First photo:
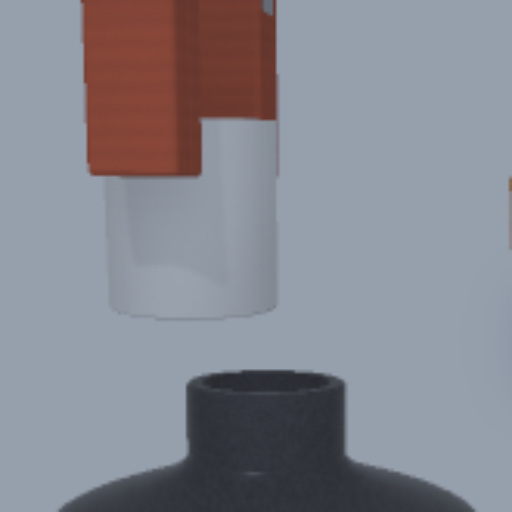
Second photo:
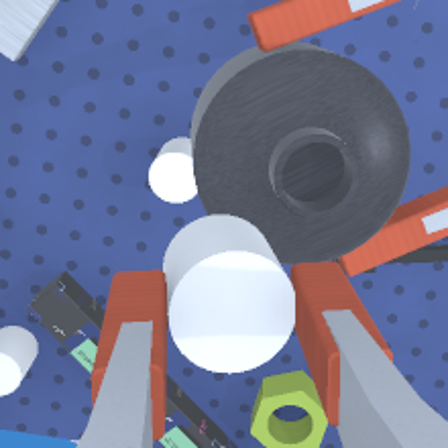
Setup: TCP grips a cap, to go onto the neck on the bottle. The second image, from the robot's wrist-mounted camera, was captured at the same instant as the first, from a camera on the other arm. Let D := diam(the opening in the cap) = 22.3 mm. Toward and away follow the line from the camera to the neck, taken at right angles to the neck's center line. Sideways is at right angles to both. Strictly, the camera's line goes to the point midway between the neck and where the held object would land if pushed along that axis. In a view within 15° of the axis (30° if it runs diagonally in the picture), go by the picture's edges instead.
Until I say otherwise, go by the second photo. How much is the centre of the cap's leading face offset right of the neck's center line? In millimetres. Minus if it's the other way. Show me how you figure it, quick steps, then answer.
Leading end at (218, 267), neck at (317, 177)
Gap along the axis ≈ 7.1 mm
Pushed straight on, it lands at (216, 257)
Its miss has a component of 123.0 px left
Scale that way ≈ 4.17 px/mm
Offset = 123.0 / 4.17 = 29.5 mm
Final answer: -29.5
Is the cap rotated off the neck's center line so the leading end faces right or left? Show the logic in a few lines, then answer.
Leading end at (218, 267)
20 mm back along its center line: (228, 298)
If it were straight, that would be at (223, 300)
The difference has a component of 5.7 px right
At about 4.88 px/mm, that's 5.7 / 4.88 = 1.2 mm
Its back end leans asin(1.2 / 20) = 3° that way, so its leading end points left
Final answer: Left
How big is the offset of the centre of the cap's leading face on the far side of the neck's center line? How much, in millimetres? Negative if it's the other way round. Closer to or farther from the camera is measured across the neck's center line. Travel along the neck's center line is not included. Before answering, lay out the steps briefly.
The second photo: leading end at (218, 267), neck at (317, 177)
The first photo: leading end at (194, 306), neck at (266, 381)
Let g be the gap along the axis, d the offset away from the second photo's camera, and s the offset to the right in the second photo
s ≈ -29.5 mm
In the second photo it looks 2.7 mm out along the axis: 0.29 g + 0.92 d + 0.26 s = 2.7
In the first photo it looks 11.6 mm out along the axis: 0.99 g - 0.01 d - 0.16 s = 11.6
Solving: g = 7.0 mm, d = 9.1 mm
Final answer: 9.1
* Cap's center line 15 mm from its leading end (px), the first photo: (191, 207)
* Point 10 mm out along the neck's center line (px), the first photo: (265, 305)
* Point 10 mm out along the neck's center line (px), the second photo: (325, 187)
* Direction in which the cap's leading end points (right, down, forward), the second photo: [-0.22, -0.19, 0.96]
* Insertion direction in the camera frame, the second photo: [-0.16, -0.21, 0.96]
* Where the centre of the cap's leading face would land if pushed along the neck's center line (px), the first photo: (195, 352)
